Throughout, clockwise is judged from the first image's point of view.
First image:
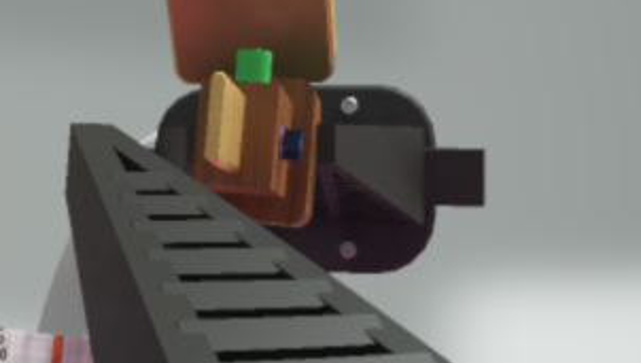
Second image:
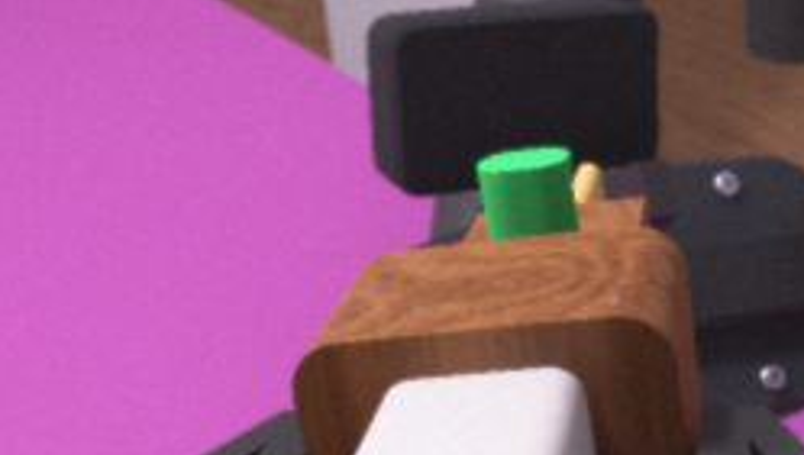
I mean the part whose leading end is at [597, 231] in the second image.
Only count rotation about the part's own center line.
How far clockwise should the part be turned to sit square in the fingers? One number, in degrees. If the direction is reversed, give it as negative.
-4.8
